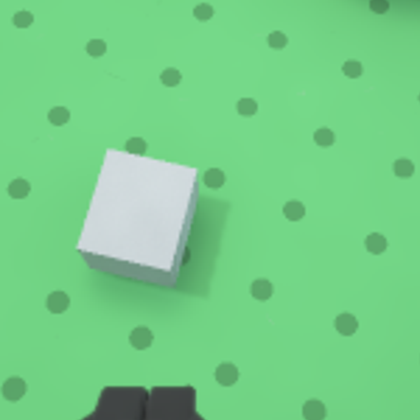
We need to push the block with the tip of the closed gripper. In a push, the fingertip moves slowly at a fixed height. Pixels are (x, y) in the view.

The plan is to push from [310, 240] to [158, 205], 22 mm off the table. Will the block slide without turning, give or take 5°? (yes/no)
no
